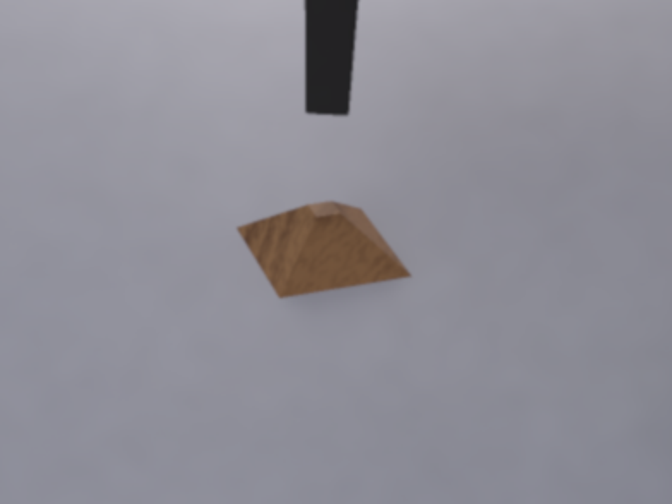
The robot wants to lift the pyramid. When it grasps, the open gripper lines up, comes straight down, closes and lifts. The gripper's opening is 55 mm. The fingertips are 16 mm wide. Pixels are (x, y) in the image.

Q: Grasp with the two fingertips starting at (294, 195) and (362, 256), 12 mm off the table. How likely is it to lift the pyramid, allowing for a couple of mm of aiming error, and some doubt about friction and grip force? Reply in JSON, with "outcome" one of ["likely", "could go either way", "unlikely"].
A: {"outcome": "unlikely"}
